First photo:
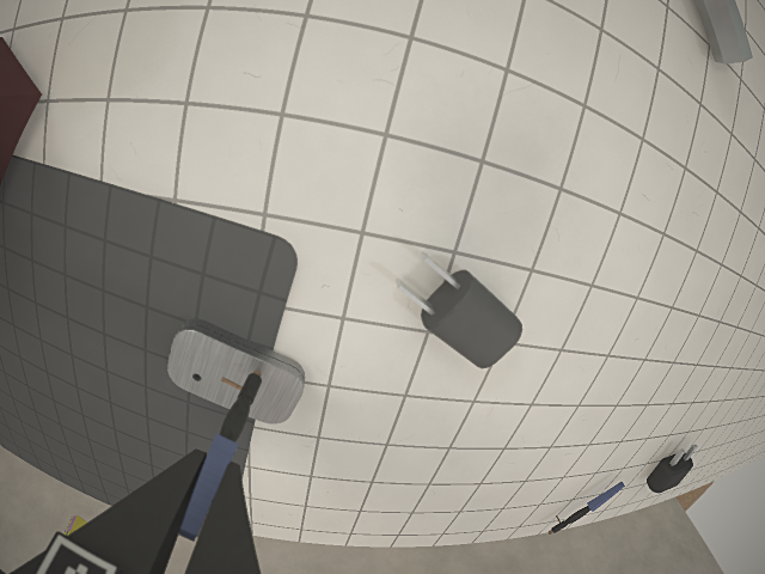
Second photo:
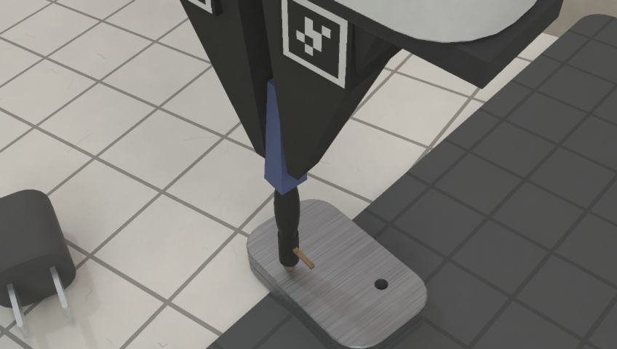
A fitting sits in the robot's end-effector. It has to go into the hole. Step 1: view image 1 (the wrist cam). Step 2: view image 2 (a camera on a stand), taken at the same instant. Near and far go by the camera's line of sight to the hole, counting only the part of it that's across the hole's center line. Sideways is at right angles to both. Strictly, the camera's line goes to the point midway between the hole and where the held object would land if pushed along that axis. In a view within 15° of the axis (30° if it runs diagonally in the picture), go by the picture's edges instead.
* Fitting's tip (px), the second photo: (289, 267)
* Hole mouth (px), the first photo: (196, 377)
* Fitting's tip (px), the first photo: (257, 372)

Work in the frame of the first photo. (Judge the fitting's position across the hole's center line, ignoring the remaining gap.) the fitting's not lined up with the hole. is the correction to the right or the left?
to the left
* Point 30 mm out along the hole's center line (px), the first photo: (172, 429)

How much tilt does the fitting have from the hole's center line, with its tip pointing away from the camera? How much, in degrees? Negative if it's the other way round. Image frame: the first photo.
1

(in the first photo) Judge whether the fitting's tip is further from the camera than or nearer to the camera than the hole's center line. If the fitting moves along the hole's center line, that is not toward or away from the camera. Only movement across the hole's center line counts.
Nearer
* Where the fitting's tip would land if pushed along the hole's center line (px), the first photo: (257, 372)
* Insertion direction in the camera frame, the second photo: [0.06, 0.72, 0.69]
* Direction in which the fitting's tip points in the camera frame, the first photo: [-0.01, -0.37, 0.93]
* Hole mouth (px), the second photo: (381, 284)
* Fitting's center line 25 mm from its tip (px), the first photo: (238, 414)
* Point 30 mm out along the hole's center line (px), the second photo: (382, 214)
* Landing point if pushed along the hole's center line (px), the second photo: (289, 268)
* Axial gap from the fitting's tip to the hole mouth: 0.3 mm
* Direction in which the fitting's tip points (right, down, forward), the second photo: [0.00, 0.66, 0.75]
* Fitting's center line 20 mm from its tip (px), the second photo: (287, 226)

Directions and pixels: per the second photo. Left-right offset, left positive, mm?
26.7 mm
